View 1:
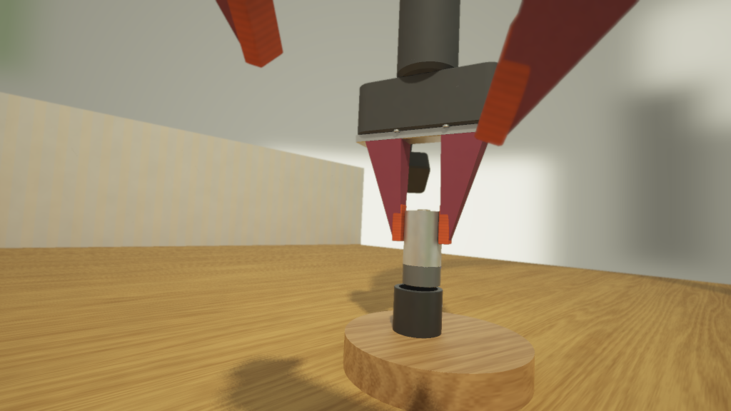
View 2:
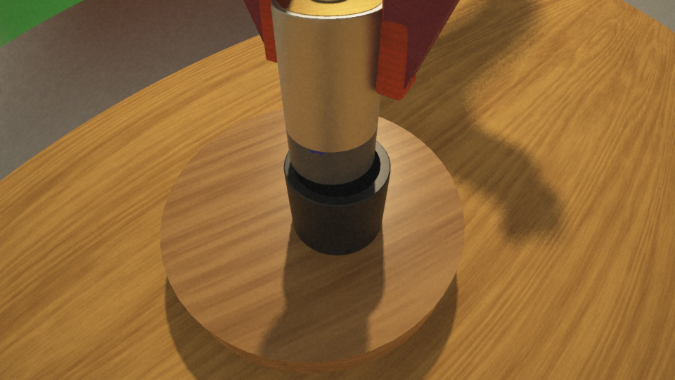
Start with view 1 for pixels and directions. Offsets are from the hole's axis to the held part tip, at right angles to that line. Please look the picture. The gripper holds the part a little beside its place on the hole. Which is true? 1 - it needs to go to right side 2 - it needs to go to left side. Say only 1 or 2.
2
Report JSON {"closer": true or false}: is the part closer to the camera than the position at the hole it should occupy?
{"closer": true}
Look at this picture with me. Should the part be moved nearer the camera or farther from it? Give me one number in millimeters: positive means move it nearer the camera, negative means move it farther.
-1.3 mm
